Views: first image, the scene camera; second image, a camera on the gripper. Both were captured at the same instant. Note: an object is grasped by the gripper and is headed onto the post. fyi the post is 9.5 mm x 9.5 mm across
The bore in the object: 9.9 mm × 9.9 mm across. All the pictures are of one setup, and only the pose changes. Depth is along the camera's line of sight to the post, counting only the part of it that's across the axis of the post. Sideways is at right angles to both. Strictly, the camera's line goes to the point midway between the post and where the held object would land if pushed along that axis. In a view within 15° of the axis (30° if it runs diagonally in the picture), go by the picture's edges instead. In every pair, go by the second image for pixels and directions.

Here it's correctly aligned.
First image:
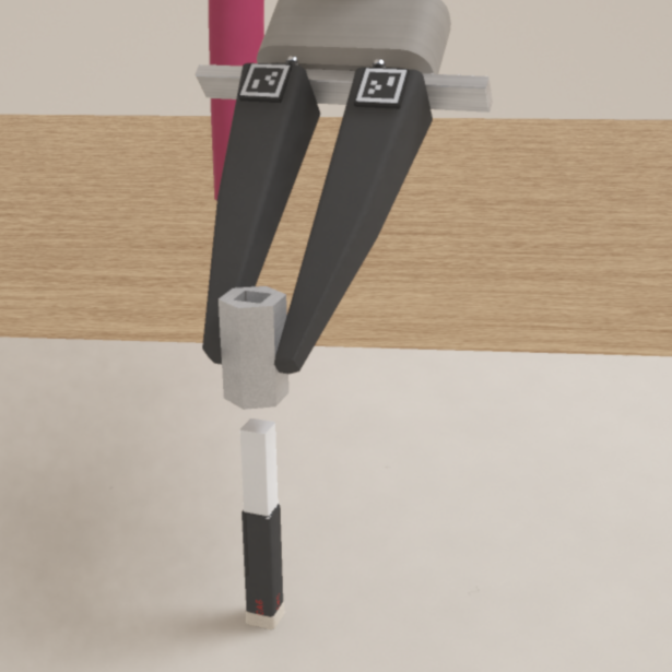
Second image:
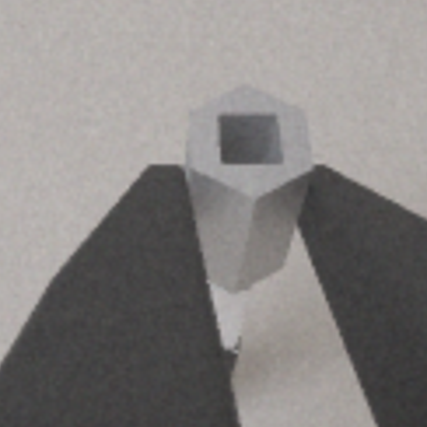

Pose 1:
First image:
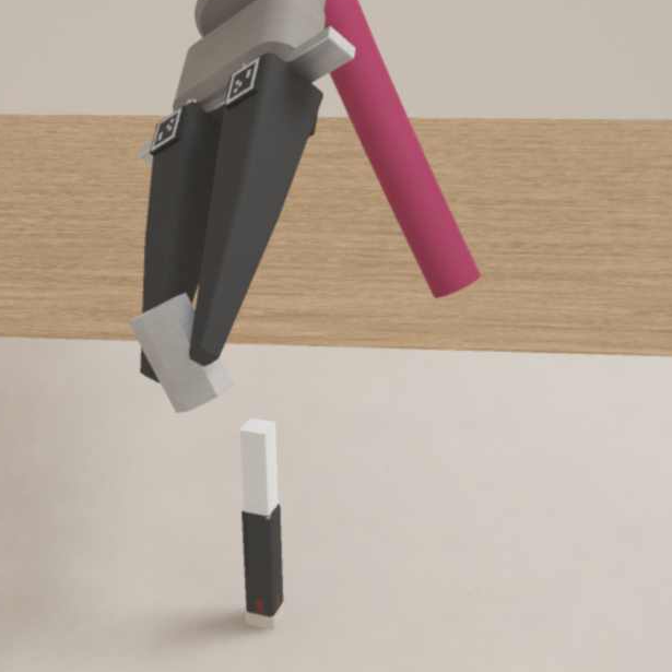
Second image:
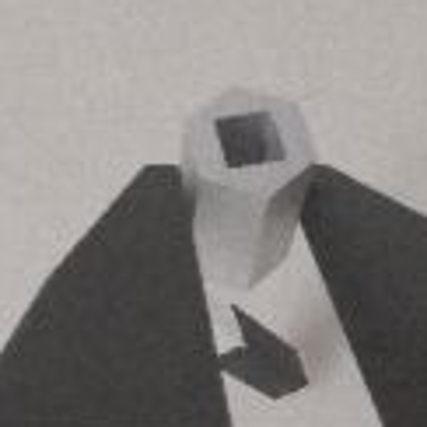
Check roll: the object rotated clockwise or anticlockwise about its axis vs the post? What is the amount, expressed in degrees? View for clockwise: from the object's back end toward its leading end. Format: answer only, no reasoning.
Clockwise, 3°
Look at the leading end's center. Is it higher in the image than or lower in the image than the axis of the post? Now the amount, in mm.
Higher, 16 mm
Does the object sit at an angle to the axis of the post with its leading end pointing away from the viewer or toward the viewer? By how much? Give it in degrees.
Away, 19°
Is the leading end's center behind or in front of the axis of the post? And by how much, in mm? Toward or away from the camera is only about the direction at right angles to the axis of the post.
In front, 11 mm
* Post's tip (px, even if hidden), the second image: [156, 291]

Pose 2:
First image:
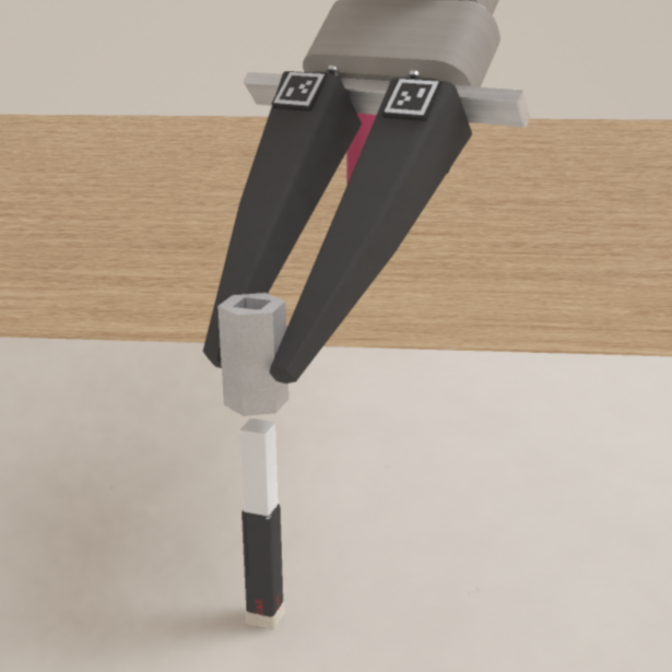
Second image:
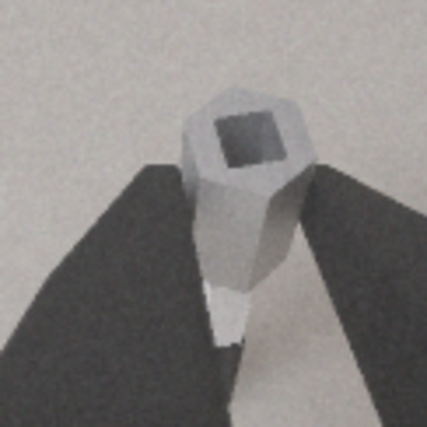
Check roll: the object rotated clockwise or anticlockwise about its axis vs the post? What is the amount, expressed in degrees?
0°
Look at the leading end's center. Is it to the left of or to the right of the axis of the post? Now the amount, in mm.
0 mm
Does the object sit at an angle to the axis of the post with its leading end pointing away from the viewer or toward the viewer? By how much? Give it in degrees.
0°
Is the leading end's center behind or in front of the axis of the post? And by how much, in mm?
0 mm
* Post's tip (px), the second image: [227, 263]

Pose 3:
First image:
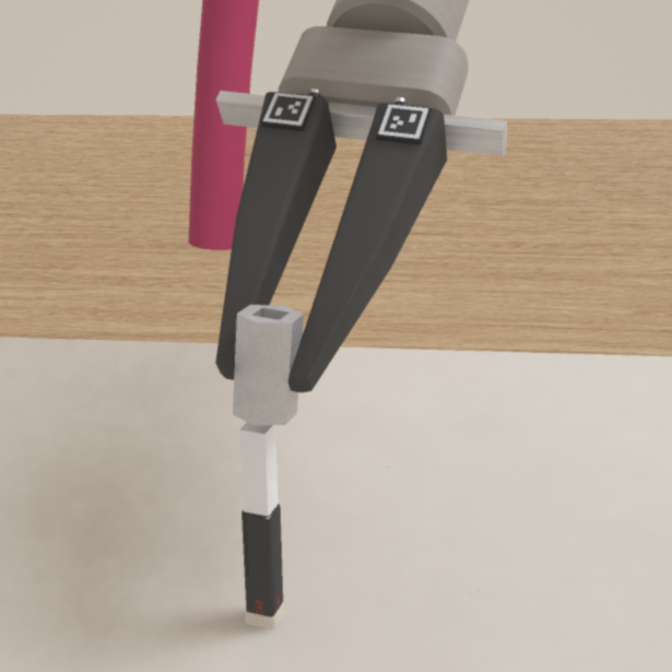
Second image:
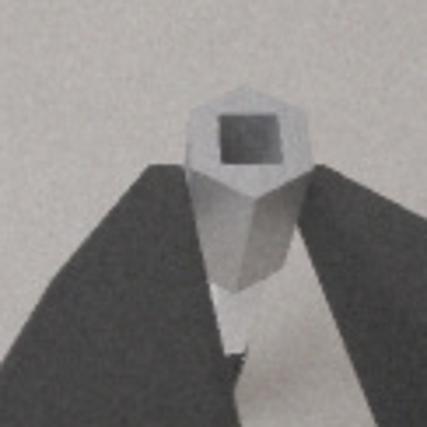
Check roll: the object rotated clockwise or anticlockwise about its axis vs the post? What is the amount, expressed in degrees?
Anticlockwise, 2°
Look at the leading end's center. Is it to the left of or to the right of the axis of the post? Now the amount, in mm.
Left, 3 mm
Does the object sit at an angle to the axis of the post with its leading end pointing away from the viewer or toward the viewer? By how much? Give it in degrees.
Away, 6°
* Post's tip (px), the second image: [242, 258]
